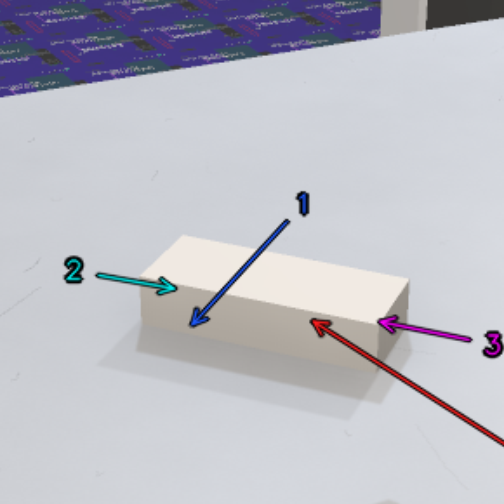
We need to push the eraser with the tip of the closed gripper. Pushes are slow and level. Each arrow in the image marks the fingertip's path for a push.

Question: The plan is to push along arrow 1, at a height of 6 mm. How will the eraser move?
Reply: It slides, and turns counterclockwise by about 55° (seen from above).
